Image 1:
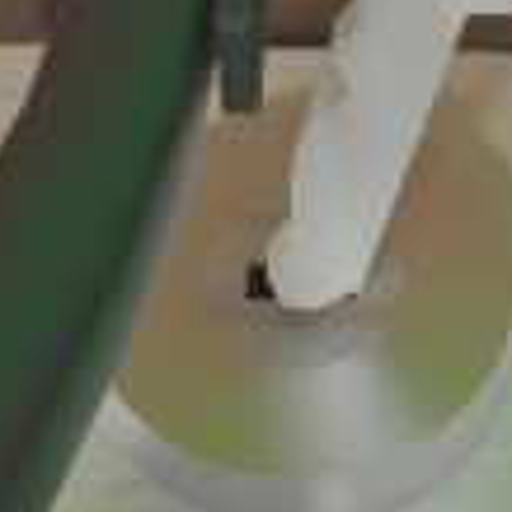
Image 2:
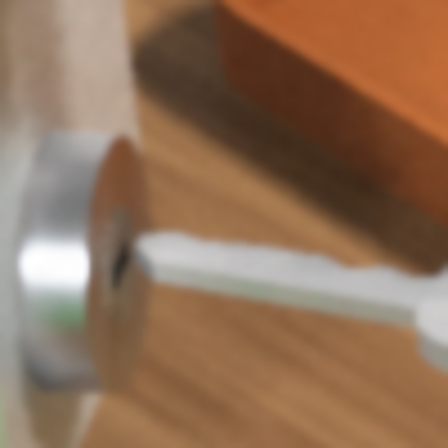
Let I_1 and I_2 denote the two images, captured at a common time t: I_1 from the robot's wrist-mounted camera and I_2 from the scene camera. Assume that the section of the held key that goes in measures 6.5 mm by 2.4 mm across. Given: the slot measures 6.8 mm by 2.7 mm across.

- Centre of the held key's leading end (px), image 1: (298, 290)
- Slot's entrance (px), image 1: (300, 281)
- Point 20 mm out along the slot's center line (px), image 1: (291, 91)
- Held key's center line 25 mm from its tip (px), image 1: (384, 53)
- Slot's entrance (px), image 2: (119, 265)
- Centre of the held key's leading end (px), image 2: (140, 249)
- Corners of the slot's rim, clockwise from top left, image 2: (125, 237), (128, 259), (113, 294), (110, 272)
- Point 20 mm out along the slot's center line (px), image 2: (313, 276)
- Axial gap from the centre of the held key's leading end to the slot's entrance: 0.0024 m
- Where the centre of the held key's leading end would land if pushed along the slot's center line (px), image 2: (117, 248)
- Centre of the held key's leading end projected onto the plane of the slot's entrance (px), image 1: (300, 311)

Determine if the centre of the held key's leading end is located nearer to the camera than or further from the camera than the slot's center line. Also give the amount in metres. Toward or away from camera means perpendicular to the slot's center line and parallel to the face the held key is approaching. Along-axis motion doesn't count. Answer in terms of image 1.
Nearer, 0.0022 m

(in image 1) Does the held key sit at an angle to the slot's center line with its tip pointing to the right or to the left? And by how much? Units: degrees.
Left, 12°

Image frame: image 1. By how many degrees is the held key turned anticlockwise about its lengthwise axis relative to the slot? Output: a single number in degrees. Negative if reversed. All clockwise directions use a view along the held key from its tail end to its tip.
0

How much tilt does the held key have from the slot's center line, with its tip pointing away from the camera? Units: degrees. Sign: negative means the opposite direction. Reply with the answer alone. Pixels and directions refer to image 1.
+1
